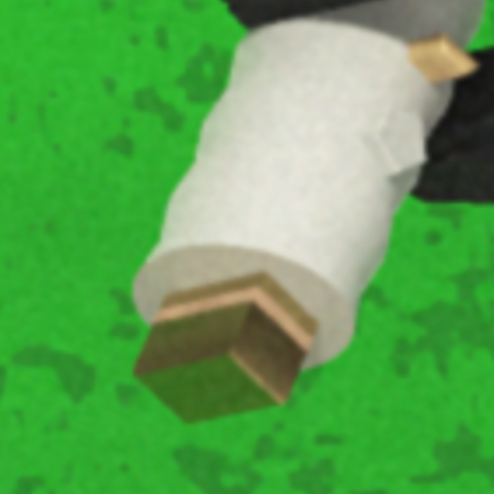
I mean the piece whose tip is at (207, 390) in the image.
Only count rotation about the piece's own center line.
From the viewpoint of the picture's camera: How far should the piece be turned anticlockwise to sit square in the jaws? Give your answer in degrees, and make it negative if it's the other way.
-4.8
